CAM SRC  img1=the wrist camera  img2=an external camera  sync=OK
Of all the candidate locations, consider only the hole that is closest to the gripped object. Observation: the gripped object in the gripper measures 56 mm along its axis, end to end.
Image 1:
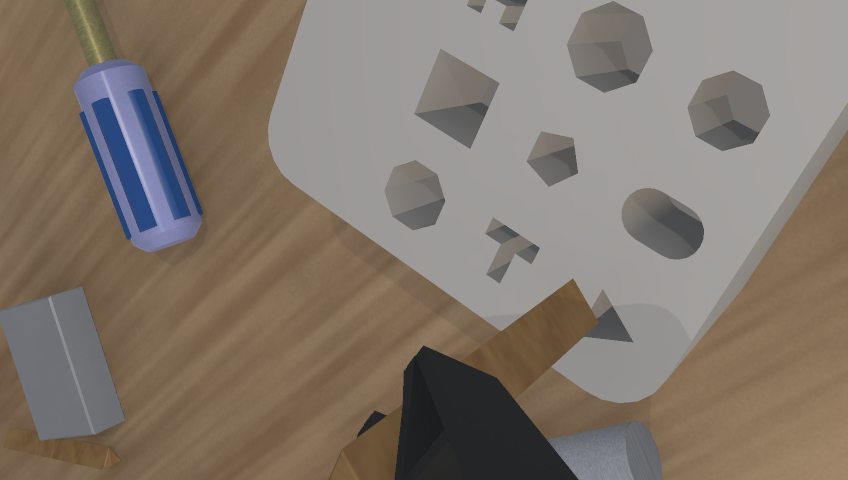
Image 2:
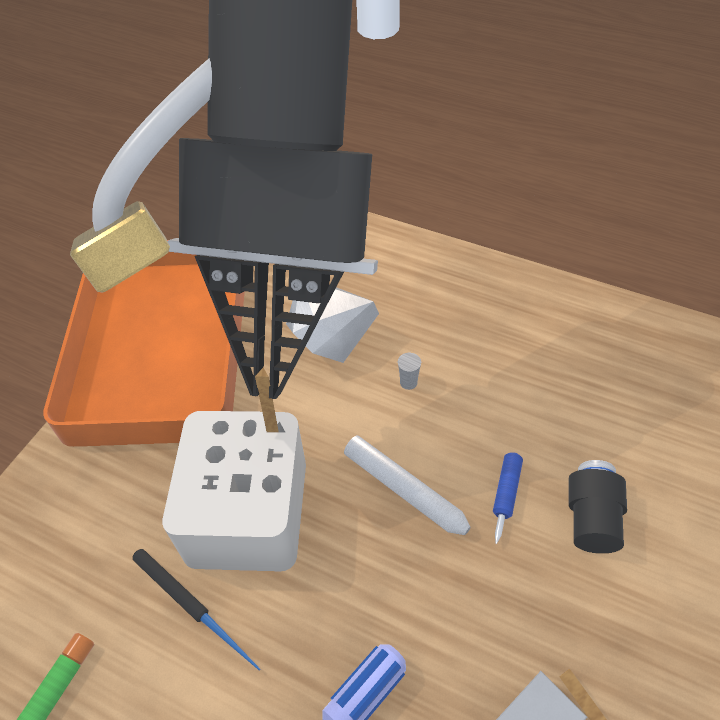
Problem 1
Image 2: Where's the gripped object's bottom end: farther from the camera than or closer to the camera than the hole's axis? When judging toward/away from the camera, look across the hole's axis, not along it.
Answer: Closer
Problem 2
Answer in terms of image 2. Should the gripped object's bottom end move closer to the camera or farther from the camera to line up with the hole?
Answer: Farther
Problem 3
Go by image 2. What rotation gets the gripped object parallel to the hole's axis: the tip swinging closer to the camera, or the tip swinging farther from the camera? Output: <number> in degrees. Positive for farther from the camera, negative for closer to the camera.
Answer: 0
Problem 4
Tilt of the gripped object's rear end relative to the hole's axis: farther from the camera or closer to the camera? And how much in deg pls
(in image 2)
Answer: 0 deg
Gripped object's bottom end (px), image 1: (574, 305)
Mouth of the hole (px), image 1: (603, 322)
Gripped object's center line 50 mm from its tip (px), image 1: (381, 462)
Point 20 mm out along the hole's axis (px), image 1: (550, 367)
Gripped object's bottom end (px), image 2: (273, 429)
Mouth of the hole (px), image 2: (278, 428)
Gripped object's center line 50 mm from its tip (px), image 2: (263, 379)
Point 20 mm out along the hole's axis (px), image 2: (274, 410)
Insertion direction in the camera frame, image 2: [0.03, 0.60, 0.80]
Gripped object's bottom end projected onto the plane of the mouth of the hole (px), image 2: (274, 434)
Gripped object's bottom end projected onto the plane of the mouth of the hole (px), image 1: (588, 296)
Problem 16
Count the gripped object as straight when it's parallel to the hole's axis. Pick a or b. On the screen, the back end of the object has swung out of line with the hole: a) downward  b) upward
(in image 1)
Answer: a
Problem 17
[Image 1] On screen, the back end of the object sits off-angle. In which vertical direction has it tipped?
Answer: Down
